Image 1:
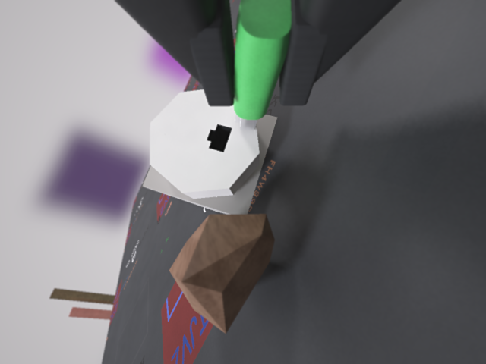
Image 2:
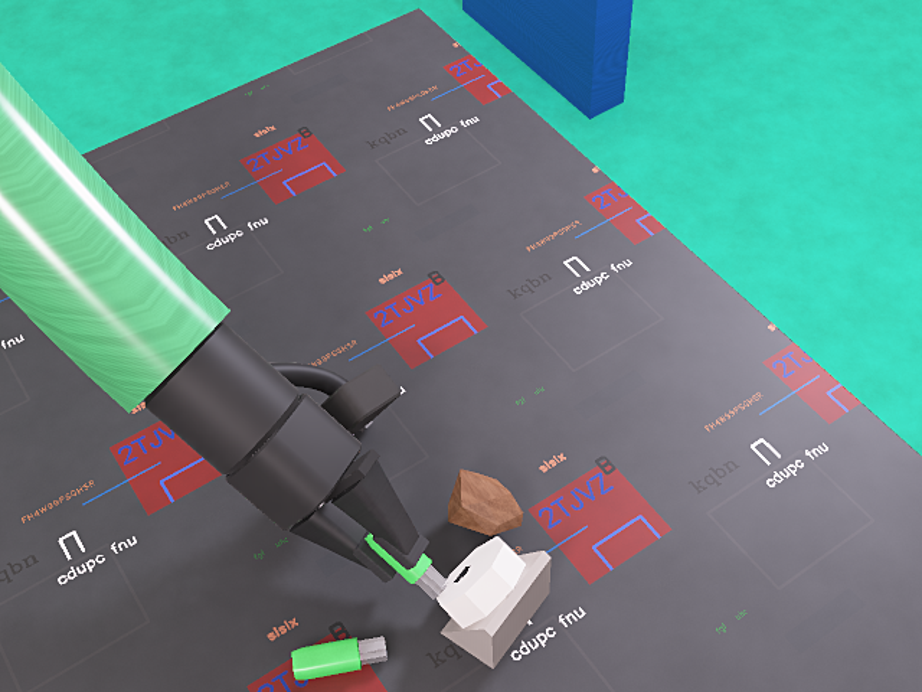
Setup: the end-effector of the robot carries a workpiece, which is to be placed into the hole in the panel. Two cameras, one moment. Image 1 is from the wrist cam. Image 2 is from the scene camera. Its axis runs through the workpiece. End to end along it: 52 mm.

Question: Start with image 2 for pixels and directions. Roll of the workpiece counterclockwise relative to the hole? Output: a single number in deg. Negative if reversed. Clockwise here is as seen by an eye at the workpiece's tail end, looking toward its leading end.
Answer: 16.4
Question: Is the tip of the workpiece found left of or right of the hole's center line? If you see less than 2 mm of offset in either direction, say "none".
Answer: Left
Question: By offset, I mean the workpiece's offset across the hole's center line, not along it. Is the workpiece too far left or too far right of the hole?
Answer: left
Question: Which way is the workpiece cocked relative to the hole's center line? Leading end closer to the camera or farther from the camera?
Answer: Closer
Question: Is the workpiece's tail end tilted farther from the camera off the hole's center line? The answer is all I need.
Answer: Yes
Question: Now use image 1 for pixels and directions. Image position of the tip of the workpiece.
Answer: [247, 118]
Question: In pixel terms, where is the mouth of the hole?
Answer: [220, 138]
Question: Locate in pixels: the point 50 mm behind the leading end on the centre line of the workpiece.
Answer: [264, 18]
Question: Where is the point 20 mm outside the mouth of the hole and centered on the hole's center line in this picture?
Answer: [211, 115]
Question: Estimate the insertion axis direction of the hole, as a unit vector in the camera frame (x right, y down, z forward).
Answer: [0.07, 0.22, 0.97]
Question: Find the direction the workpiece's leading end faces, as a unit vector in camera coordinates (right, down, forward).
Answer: [-0.06, 0.18, 0.98]
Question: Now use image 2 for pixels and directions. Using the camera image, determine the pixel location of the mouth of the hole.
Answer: [461, 574]
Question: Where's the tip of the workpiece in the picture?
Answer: [441, 590]
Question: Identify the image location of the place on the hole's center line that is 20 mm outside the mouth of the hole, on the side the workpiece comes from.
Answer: [437, 549]
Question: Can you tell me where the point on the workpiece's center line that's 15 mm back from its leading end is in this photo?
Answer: [422, 573]
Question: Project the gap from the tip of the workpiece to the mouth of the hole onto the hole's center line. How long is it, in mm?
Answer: 1 mm
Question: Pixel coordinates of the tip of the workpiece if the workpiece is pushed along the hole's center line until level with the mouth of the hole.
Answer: [442, 591]
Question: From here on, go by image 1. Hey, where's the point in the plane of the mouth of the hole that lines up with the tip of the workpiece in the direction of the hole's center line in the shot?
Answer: [247, 118]
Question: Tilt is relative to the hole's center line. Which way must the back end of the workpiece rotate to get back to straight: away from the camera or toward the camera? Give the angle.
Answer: Away from the camera, 3.7°
